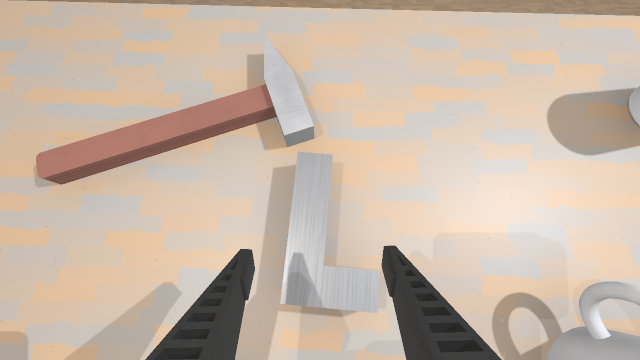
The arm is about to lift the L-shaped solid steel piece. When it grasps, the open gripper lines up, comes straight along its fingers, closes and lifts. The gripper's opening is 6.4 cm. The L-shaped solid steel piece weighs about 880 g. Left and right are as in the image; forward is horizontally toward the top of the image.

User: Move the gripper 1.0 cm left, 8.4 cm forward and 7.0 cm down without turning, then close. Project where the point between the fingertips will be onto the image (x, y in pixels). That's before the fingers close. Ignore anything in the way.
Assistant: (306, 151)

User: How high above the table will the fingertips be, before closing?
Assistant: 1.9 cm

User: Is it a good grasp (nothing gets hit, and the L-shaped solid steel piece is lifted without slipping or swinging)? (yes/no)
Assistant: no
